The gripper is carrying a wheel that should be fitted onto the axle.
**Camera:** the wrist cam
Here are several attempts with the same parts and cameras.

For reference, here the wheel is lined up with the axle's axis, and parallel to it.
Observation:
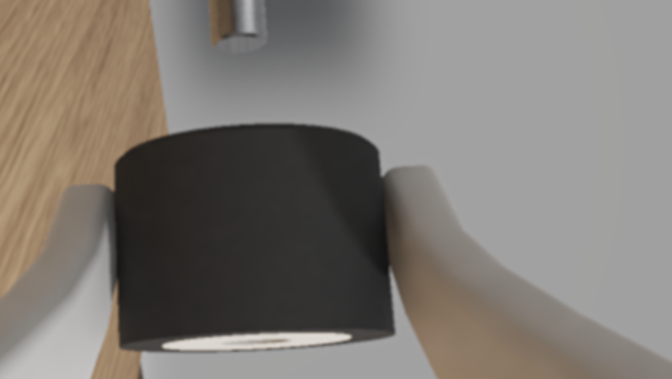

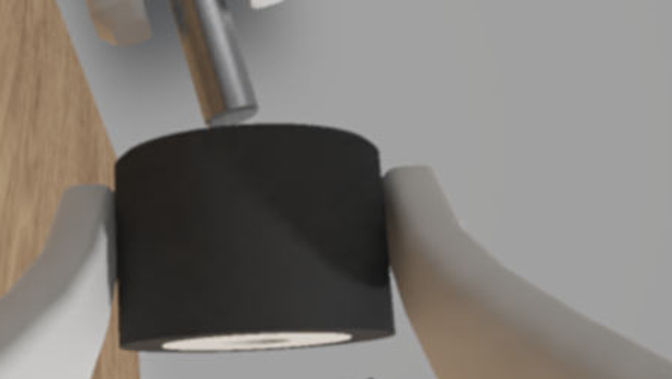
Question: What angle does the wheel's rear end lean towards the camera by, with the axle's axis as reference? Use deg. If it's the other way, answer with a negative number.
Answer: 1.9

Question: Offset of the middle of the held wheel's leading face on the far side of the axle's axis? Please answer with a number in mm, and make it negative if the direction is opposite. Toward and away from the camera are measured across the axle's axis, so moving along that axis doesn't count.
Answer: 0.6

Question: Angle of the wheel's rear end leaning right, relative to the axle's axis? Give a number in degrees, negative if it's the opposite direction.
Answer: -13.2
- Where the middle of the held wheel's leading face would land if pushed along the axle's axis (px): (234, 119)

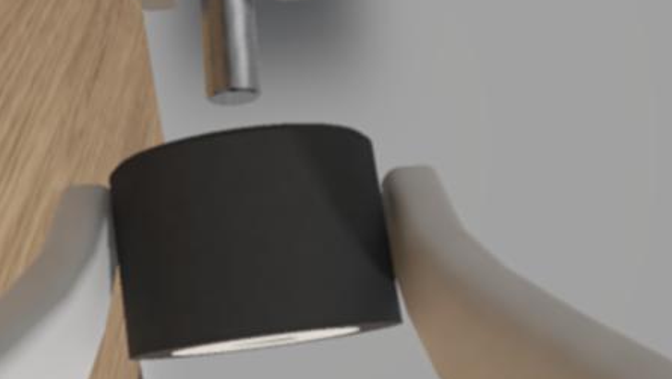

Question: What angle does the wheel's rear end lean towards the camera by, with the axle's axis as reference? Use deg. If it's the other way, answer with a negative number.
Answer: -1.0

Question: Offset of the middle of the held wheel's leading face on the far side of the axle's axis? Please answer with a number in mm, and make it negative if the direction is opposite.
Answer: -2.9

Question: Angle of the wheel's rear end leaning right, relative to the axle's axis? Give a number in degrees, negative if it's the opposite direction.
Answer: 3.7
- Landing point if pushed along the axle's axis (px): (234, 91)

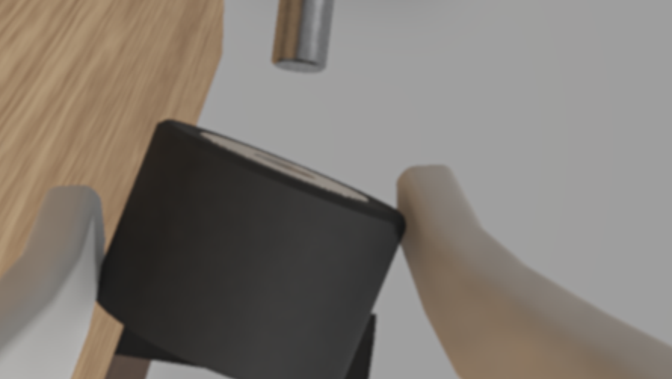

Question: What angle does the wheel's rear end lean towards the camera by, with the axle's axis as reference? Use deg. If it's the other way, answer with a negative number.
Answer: -9.8

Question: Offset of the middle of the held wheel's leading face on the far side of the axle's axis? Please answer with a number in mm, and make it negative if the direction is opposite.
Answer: -4.0

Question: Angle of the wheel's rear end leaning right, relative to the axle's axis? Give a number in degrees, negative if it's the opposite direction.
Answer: -14.8
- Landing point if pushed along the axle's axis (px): (297, 60)

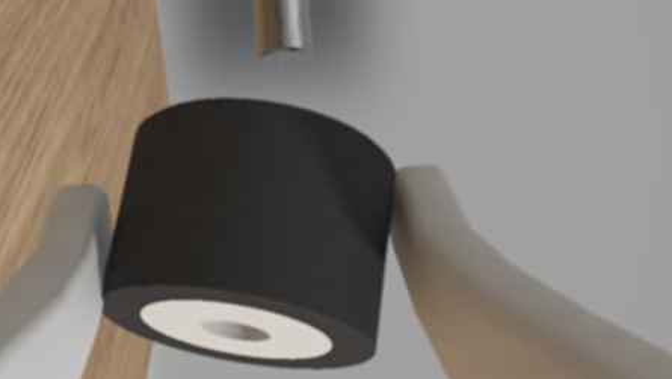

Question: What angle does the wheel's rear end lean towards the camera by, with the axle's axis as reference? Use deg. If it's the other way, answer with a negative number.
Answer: 10.1

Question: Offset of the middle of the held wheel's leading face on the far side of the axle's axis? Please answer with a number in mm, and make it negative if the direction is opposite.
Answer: 0.1

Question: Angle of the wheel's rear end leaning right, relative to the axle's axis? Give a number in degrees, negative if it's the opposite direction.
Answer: -11.7
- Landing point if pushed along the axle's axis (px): (258, 61)

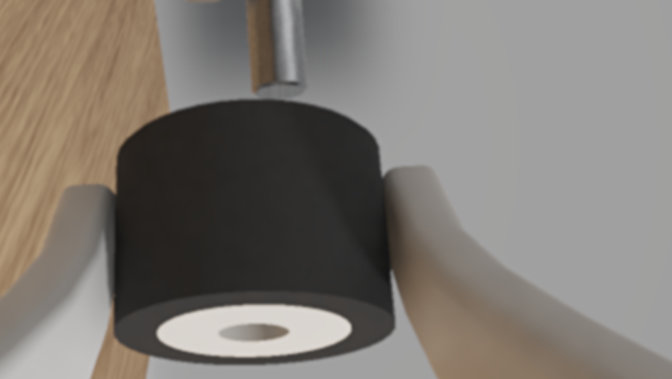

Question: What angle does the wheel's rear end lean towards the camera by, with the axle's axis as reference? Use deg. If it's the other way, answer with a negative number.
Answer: 10.5

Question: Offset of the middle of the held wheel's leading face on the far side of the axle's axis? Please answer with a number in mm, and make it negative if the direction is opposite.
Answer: -0.4

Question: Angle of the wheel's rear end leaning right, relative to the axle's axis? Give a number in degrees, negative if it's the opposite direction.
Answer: -0.9
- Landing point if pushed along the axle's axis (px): (243, 93)

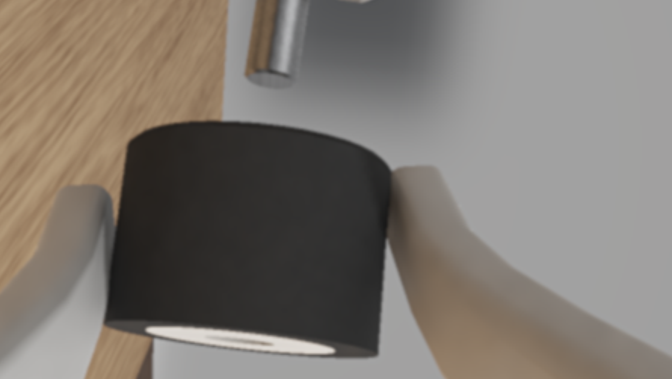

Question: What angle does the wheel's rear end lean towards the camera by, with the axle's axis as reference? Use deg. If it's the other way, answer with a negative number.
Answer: 0.1

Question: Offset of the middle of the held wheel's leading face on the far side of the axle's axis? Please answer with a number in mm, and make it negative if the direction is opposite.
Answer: -6.2

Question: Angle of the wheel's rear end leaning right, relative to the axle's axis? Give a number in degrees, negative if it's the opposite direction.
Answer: 2.8
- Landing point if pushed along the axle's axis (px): (272, 64)

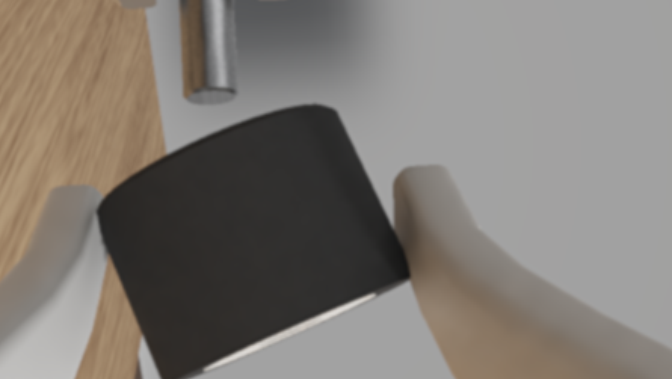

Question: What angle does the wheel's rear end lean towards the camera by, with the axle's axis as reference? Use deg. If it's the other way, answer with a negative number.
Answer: -1.2

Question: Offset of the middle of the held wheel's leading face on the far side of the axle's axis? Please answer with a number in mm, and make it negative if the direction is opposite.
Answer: -1.9

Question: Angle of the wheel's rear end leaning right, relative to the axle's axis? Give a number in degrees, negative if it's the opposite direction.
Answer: 20.7
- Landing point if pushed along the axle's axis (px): (210, 93)
